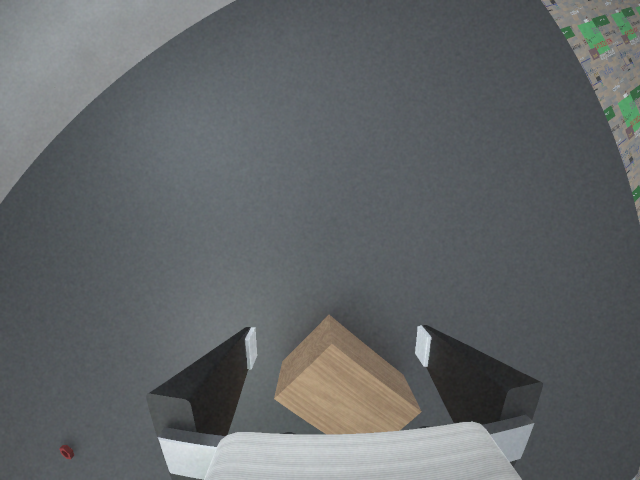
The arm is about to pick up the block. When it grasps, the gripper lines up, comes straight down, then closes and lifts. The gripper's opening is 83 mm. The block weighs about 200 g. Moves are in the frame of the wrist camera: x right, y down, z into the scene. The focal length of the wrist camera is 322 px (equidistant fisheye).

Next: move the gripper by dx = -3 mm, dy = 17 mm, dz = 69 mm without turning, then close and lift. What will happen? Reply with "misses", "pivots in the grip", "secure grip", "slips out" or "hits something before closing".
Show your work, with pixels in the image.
Open fingertips: [271, 335] and [384, 334]
Their height above the table: 35 mm
Way in: clear.
The fingers overlap it by 24 mm from their tips.
They meet a corner or a slope.
That's too steep for friction to hold.
Answer: slips out

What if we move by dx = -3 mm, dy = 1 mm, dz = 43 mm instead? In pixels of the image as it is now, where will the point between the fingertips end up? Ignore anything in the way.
[328, 324]

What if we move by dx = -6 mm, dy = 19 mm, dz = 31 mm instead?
[325, 356]
